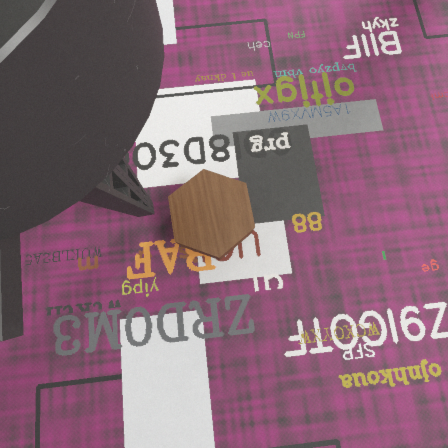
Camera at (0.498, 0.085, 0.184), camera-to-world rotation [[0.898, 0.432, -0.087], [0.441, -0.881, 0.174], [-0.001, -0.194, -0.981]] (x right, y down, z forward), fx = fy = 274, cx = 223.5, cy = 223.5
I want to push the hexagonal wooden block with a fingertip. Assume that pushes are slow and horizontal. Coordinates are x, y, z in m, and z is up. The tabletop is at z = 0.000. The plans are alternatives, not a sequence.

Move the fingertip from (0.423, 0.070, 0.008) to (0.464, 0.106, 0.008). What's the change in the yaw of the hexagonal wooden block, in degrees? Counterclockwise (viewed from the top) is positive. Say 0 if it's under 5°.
0

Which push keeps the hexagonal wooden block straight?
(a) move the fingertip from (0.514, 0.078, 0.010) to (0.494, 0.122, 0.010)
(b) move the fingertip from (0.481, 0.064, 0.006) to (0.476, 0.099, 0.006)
(b)

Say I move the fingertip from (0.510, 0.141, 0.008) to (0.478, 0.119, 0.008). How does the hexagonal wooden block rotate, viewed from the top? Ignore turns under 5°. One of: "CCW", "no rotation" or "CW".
no rotation
